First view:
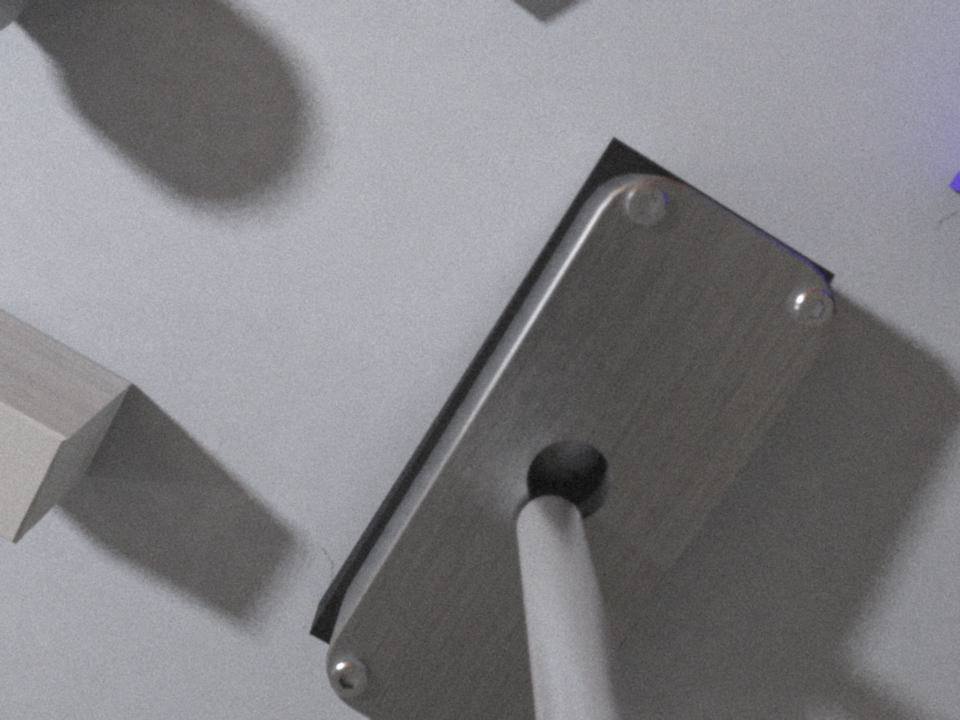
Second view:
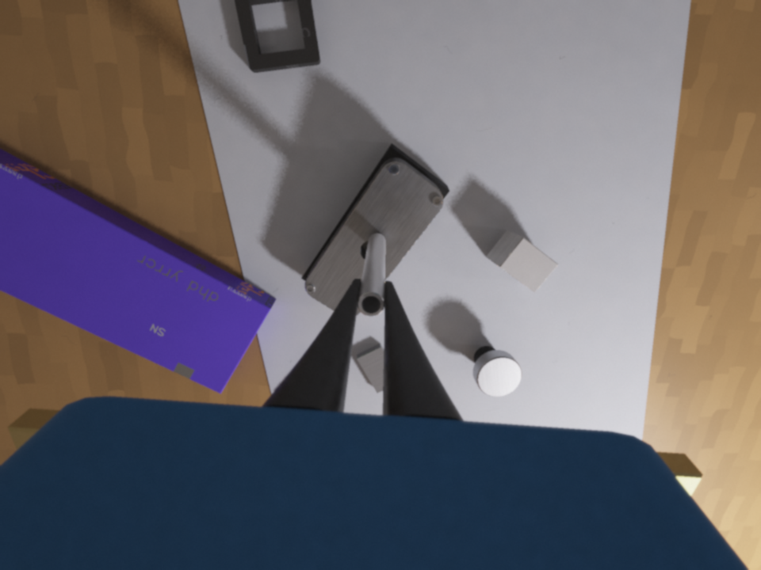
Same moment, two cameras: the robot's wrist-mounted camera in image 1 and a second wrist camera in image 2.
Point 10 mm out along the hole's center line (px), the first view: (574, 502)
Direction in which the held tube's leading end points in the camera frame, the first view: [-0.01, -0.25, 0.97]
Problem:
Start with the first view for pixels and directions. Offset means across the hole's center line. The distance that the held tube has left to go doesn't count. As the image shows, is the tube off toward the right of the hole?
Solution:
No
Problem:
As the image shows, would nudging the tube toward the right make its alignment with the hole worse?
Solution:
No
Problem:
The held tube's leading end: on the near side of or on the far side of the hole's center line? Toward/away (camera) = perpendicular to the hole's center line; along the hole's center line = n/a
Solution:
Far side
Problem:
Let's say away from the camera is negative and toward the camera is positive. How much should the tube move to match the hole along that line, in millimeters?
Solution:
+6 mm
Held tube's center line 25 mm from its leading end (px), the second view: (375, 254)
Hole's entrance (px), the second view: (371, 251)
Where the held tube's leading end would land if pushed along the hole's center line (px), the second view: (377, 240)
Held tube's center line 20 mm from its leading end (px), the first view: (560, 584)
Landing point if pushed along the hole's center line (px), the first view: (548, 522)
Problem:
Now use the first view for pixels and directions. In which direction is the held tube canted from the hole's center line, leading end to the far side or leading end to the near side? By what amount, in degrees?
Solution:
3 degrees to the near side
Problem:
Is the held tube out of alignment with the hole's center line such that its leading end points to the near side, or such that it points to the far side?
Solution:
Near side
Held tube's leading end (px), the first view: (549, 526)
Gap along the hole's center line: 2 mm
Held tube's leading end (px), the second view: (376, 241)
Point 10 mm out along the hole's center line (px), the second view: (370, 256)
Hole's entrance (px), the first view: (569, 481)
